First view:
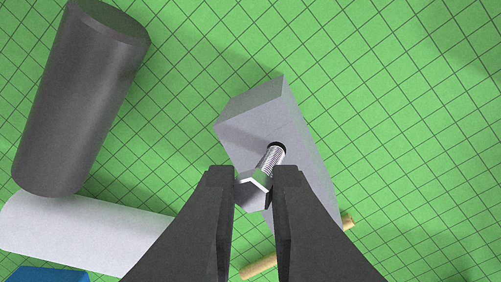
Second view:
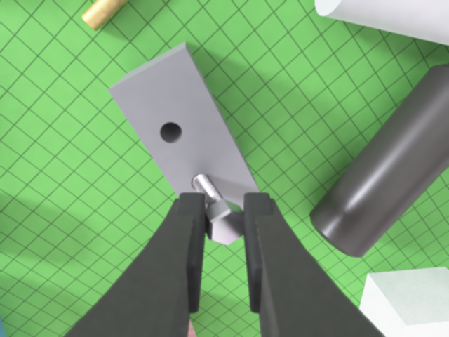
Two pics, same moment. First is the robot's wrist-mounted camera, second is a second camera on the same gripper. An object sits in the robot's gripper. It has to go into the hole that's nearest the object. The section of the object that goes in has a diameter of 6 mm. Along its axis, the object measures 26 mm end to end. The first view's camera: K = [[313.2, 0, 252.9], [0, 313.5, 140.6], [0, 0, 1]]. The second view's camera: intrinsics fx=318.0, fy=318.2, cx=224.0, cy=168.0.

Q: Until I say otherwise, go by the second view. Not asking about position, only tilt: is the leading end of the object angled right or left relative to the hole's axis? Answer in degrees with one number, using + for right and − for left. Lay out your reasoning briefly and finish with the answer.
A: Leading end at [201, 182]
20 mm back along its center line: [221, 216]
If it were straight, that would be at [205, 217]
The difference has a component of 16.2 px right
At about 3.91 px/mm, that's 16.2 / 3.91 = 4.1 mm
Its rear end leans asin(4.1 / 20) = 12° that way, so its leading end points left
=> -12
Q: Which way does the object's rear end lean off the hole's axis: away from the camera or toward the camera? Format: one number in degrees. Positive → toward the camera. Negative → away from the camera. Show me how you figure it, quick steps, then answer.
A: Leading end at [201, 182]
20 mm back along its center line: [221, 216]
If it were straight, that would be at [205, 217]
The difference has a component of 1.5 px away from the camera
At about 3.3 px/mm, that's 1.5 / 3.3 = 0.5 mm
Its rear end leans asin(0.5 / 20) = 1° that way, so its leading end points toward the camera
=> -1
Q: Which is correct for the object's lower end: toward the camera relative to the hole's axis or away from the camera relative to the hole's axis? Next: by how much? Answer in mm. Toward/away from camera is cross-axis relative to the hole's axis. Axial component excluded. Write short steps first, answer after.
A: The second view: leading end at [201, 182], hole at [201, 182]
The first view: leading end at [276, 153], hole at [276, 150]
Let g be the gap along the axis, d the offset away from the second view's camera, and s the offset to the right in the second view
s ≈ 0.0 mm
In the second view it looks -0.3 mm out along the axis: 0.46 g + 0.89 d = -0.3
In the first view it looks 0.9 mm out along the axis: 0.43 g - 0.89 d + 0.11 s = 0.9
Solving: g = 0.7 mm, d = -0.7 mm
=> 0.7 mm toward
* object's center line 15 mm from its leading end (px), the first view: [262, 176]
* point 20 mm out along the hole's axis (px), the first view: [272, 184]
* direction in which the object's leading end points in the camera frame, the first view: [0.32, -0.37, 0.87]
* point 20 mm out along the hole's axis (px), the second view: [205, 218]
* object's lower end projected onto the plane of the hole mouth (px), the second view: [201, 180]
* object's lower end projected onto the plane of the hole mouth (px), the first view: [276, 152]
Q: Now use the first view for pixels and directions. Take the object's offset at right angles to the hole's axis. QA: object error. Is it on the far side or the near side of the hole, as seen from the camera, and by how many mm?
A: Far side, 0.7 mm
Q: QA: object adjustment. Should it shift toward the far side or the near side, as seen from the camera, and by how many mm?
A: Near side, 0.7 mm
